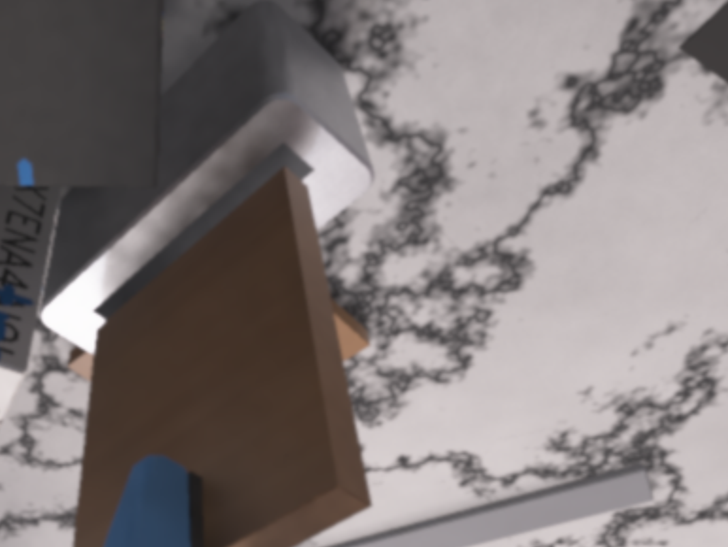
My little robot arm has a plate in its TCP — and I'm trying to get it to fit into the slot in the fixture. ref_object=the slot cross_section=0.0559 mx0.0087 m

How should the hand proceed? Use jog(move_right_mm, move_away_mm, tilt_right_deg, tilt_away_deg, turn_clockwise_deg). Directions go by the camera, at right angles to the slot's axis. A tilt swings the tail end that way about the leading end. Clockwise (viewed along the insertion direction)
jog(0.2, 0.2, 0, 0, 0)
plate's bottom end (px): (193, 262)
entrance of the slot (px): (194, 246)
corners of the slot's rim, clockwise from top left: (90, 311), (283, 141), (315, 169), (121, 331)
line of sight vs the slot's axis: 37.5°
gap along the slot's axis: 6 mm
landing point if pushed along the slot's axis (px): (193, 245)
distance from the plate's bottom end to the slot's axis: 0 mm
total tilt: 0.0°
